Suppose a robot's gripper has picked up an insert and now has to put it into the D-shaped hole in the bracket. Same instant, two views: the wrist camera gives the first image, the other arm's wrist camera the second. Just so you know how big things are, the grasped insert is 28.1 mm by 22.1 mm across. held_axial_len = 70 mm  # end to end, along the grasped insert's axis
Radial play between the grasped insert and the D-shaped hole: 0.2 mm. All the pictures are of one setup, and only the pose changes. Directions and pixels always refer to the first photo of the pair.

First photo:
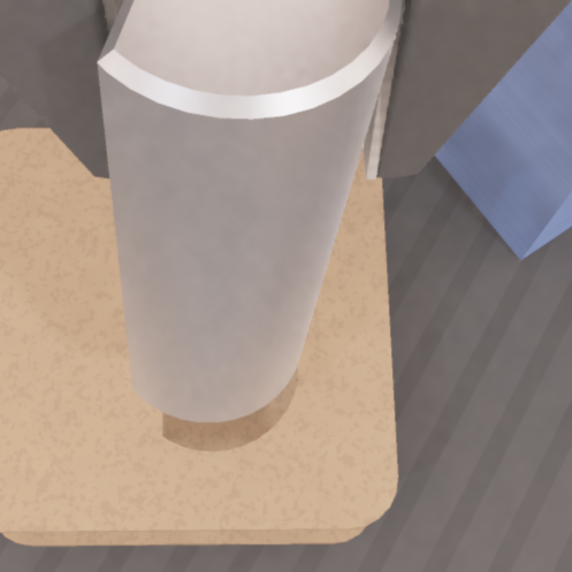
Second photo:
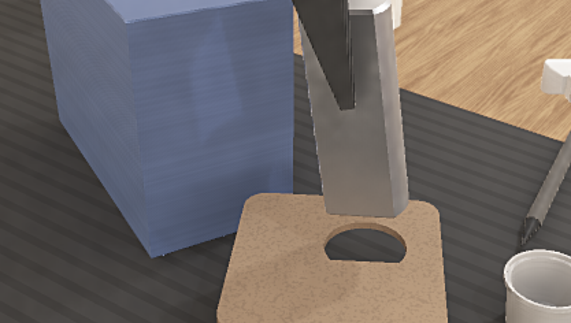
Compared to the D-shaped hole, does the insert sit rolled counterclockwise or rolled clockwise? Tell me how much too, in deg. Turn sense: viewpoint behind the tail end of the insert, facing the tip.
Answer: Clockwise, 14.6°
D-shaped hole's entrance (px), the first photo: x=213, y=365
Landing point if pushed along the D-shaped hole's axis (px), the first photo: x=213, y=365
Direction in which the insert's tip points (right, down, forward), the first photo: [-0.08, 0.45, 0.89]
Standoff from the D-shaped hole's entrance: 17 mm

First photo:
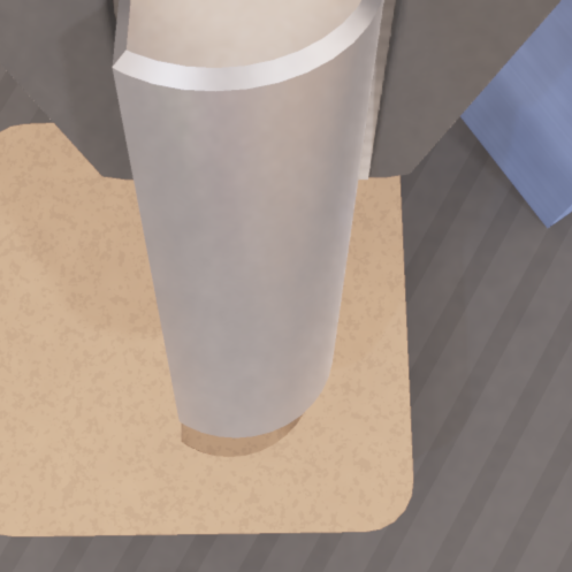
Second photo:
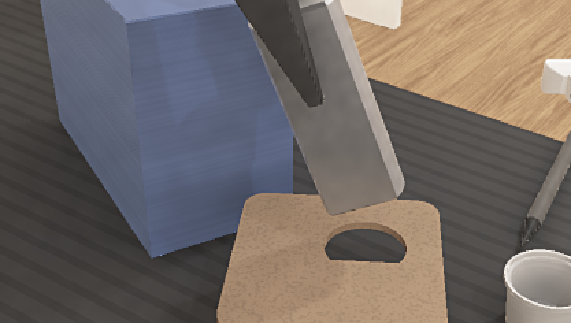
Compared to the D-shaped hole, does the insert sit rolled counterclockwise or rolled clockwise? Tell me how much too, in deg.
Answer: 0.0°
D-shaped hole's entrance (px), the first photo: x=229, y=370
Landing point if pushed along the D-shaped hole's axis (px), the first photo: x=245, y=365
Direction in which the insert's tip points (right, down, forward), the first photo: [0.01, 0.51, 0.86]
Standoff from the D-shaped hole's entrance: 19 mm

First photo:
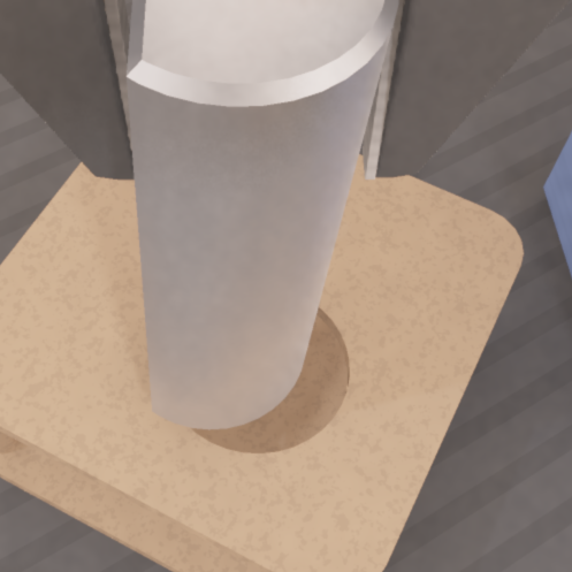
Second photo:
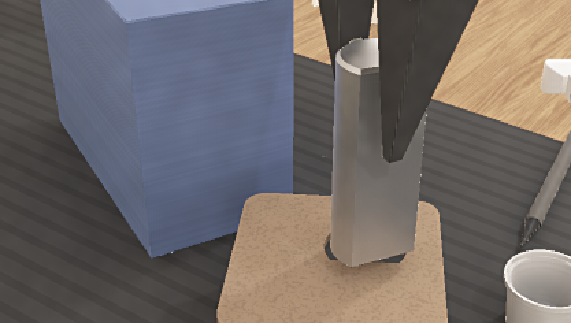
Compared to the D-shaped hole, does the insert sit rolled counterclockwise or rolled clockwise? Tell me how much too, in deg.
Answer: Counterclockwise, 27.9°
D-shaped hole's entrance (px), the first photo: x=256, y=364
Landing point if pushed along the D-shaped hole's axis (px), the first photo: x=210, y=356
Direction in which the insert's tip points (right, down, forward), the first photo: [-0.07, 0.47, 0.88]
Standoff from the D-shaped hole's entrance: 5 mm

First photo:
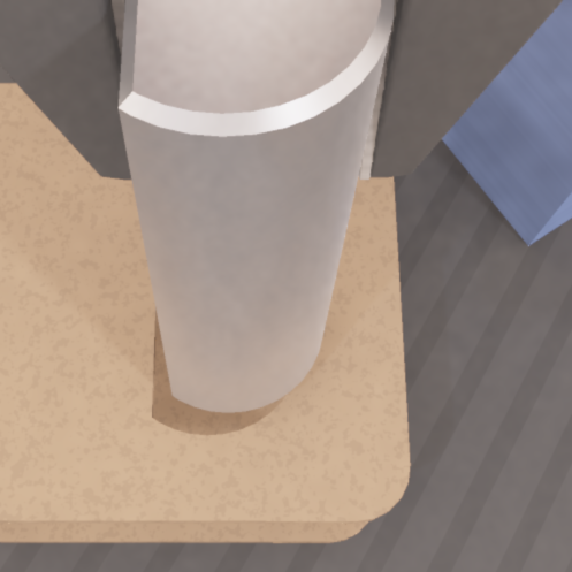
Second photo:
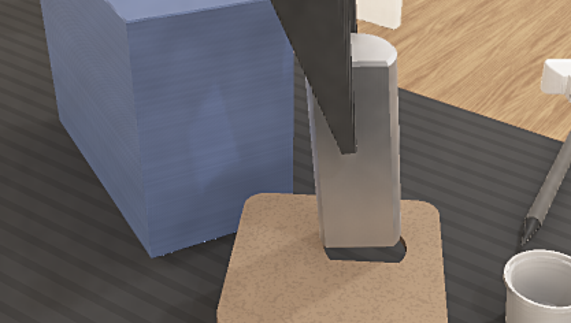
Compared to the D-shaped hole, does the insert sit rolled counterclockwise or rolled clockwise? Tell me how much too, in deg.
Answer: 0.0°
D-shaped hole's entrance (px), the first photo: x=208, y=342
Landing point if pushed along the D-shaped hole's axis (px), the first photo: x=228, y=330
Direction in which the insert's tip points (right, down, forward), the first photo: [-0.02, 0.41, 0.91]
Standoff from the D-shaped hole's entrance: 3 mm

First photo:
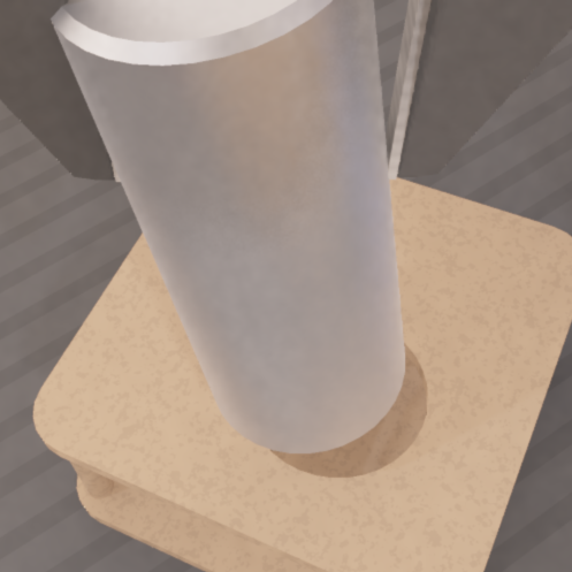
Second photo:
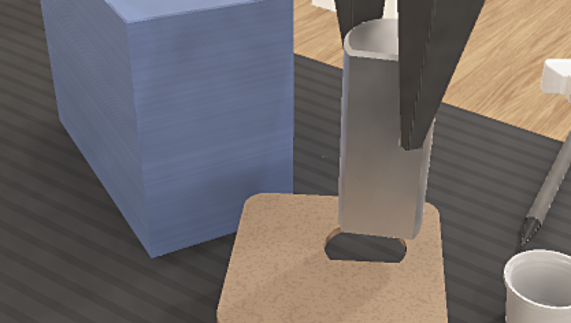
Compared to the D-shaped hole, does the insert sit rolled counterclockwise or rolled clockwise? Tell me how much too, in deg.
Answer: Clockwise, 4.9°
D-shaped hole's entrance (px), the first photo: x=336, y=392
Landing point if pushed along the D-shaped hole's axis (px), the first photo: x=308, y=408
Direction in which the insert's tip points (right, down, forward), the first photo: [0.18, 0.57, 0.81]
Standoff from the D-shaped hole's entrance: 13 mm
